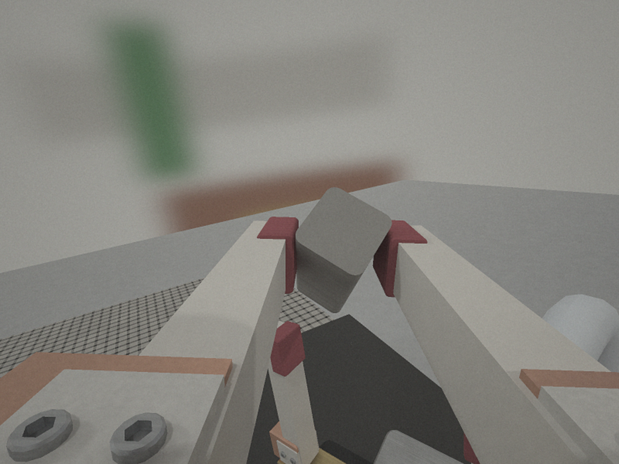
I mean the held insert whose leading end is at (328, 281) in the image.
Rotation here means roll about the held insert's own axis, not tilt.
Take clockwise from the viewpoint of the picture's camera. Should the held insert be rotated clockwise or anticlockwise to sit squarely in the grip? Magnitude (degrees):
Anticlockwise, 31.2°

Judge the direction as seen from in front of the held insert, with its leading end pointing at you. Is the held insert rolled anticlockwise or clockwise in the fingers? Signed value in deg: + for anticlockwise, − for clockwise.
+31.2
